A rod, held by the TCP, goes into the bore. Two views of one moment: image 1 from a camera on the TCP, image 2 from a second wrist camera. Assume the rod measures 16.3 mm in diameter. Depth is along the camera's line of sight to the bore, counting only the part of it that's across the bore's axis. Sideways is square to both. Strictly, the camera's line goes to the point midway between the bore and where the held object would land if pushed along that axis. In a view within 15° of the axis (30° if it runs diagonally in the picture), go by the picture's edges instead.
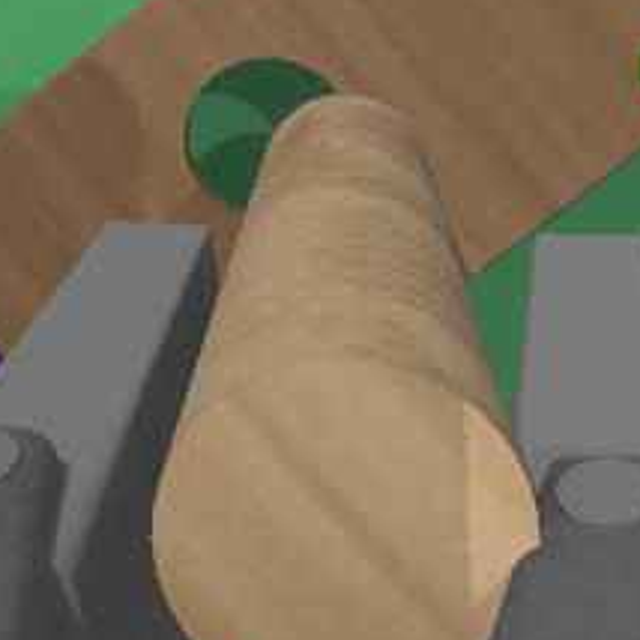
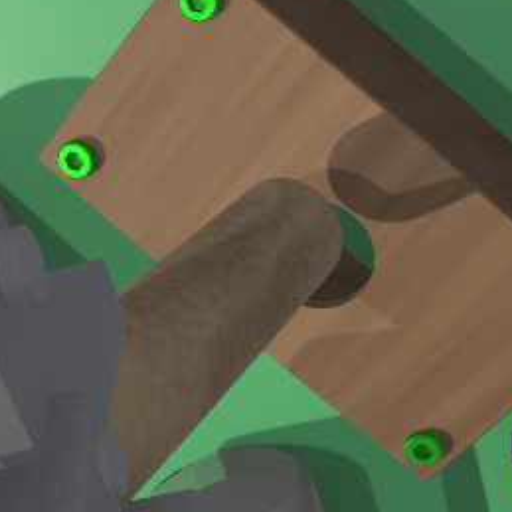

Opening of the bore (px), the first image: [269, 142]
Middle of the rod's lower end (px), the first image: [346, 177]
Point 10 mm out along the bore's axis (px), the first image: [259, 170]
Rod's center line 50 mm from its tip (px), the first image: [344, 299]
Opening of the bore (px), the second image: [316, 255]
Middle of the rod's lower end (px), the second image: [287, 233]
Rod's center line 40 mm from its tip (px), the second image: [156, 358]
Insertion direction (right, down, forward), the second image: [0.26, -0.28, 0.92]
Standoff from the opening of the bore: 11.7 mm
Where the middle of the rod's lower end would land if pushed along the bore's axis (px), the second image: [304, 203]
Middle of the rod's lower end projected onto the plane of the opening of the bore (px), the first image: [352, 144]
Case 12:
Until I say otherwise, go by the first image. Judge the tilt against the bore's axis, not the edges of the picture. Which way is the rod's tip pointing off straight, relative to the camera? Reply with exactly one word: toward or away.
away
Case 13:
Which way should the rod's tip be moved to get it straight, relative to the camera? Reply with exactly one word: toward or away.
toward
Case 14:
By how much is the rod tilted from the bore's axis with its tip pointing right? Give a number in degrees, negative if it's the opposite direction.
-1
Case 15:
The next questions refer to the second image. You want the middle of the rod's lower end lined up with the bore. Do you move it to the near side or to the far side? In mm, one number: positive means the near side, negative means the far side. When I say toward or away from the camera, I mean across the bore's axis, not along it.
-6.9
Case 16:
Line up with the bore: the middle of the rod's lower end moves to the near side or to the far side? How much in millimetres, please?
Far side, 6.9 mm
